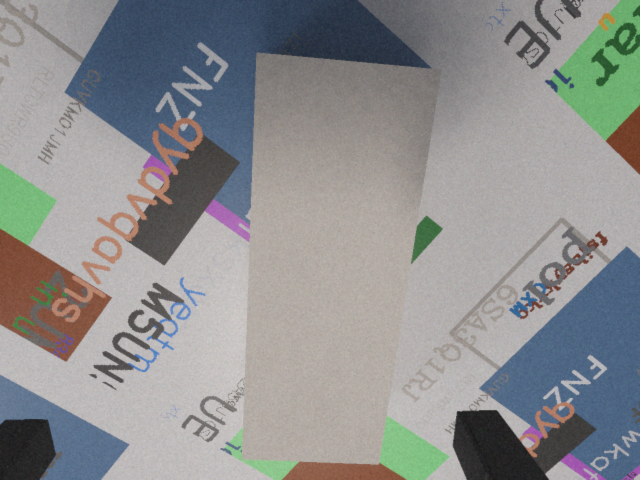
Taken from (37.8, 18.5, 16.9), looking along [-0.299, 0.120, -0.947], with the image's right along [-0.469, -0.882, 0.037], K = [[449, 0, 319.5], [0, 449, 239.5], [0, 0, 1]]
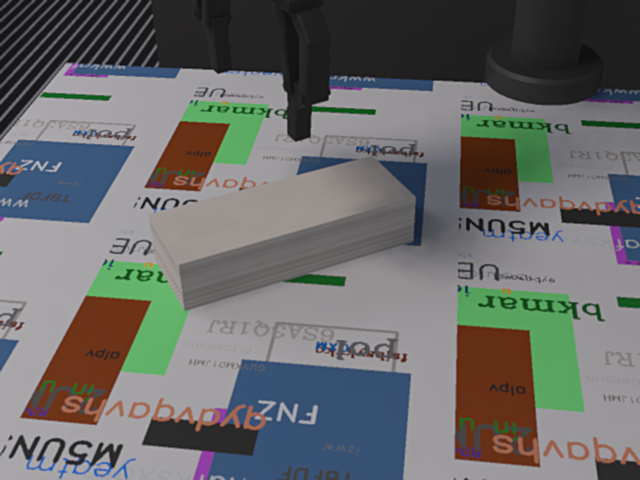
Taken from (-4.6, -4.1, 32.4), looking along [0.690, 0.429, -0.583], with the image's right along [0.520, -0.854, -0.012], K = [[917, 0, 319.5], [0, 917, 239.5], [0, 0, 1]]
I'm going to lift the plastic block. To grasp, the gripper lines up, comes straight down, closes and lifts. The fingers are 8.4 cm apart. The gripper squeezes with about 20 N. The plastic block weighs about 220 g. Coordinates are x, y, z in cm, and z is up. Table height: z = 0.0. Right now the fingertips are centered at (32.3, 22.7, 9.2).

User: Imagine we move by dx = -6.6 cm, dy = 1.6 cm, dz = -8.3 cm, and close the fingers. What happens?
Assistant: It's held firmly, and lifts cleanly.

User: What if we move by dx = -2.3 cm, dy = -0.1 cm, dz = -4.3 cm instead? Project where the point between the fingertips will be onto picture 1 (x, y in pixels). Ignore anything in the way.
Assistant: (310, 383)

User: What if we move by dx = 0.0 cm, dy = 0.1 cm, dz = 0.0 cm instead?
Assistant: (254, 433)

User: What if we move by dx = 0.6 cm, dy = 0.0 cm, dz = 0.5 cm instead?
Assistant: (238, 427)

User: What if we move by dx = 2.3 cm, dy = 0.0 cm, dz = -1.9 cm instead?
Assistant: (213, 303)
